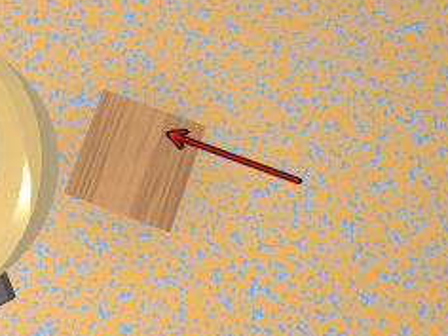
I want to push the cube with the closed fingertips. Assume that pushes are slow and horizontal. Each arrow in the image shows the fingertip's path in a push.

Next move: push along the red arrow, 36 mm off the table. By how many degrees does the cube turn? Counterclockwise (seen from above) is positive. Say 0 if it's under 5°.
31

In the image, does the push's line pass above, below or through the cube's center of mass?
Above it

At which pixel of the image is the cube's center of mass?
(136, 161)

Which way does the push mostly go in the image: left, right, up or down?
left

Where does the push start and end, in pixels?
From (299, 181) to (169, 133)
